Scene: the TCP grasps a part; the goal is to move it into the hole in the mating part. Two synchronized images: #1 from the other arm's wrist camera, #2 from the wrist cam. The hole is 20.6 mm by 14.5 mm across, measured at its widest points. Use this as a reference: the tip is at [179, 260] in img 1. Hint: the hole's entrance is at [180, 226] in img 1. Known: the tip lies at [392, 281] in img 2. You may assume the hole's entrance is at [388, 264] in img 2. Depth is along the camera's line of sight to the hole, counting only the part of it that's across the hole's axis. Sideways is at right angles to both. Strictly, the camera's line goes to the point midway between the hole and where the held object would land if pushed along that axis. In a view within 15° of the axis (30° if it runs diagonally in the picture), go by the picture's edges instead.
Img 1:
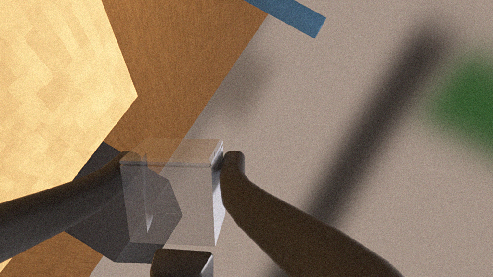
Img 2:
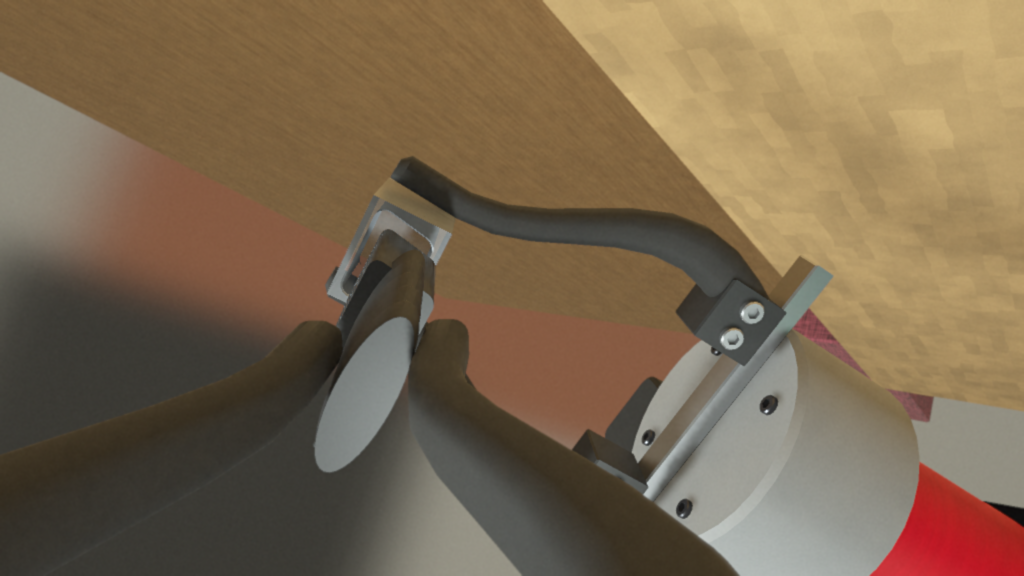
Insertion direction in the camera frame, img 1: [-0.01, -0.95, -0.31]
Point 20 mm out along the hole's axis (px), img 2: [374, 291]
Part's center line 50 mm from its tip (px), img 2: [367, 381]
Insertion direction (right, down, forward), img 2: [-0.02, -0.29, 0.96]
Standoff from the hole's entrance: 10.5 mm
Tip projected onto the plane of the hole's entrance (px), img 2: [399, 267]
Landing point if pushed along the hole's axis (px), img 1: [177, 231]
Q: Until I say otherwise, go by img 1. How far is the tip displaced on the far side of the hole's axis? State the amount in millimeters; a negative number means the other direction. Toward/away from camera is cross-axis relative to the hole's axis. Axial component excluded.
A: -2.0
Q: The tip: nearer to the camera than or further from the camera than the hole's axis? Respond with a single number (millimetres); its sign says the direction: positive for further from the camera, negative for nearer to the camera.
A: -2.0
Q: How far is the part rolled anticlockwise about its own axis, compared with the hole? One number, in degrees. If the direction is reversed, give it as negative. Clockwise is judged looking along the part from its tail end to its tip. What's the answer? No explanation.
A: -1
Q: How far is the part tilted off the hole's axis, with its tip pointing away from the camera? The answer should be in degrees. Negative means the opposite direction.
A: 2
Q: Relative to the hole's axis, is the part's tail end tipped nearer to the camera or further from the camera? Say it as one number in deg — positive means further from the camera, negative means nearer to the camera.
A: -2
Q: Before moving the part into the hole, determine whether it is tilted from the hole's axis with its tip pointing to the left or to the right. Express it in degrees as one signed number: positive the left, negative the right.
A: -3
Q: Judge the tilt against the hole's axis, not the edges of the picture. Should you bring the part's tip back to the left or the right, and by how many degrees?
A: The left, 3°
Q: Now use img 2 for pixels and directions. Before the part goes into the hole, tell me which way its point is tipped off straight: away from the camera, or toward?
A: Away
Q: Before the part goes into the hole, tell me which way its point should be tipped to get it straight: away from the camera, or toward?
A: Toward
